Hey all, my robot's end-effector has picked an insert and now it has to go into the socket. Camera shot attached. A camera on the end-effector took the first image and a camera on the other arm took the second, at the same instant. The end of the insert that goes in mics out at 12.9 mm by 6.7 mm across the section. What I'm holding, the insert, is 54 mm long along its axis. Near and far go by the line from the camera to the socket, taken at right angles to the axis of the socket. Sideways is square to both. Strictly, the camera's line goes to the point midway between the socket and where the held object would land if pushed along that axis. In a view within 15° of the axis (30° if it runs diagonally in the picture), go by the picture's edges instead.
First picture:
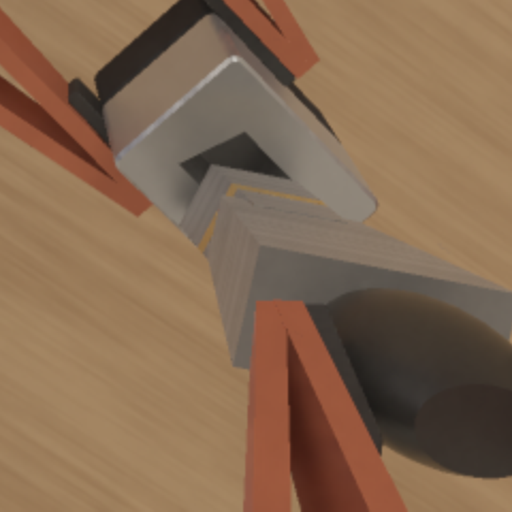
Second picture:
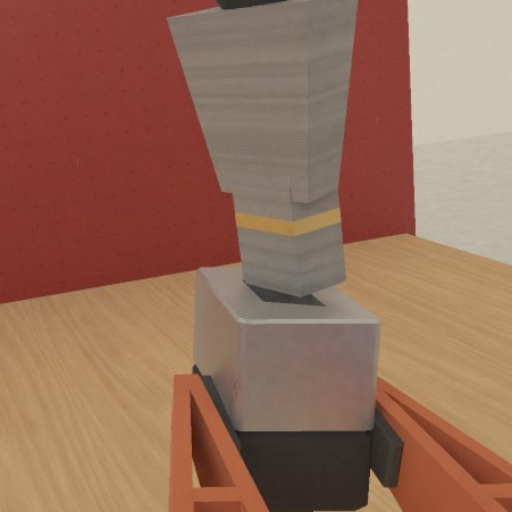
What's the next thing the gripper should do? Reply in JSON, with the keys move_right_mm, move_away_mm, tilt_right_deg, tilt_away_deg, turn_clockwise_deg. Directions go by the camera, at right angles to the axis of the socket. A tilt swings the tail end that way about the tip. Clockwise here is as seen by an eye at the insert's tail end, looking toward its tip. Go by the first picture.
{"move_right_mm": 1.1, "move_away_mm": -1.2, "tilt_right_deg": -9, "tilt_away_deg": 8, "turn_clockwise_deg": 33}
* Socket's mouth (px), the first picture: [248, 185]
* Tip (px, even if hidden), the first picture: [245, 203]
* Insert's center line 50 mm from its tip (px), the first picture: [456, 405]
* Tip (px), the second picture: [287, 281]
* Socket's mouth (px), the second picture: [279, 290]
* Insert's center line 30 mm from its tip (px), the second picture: [262, 53]
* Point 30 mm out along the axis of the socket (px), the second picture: [291, 56]
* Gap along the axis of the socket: 1 mm
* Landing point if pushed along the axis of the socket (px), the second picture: [287, 288]
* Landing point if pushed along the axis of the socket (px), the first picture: [243, 198]
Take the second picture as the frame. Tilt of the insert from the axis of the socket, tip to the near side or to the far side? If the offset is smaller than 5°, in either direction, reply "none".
Far side
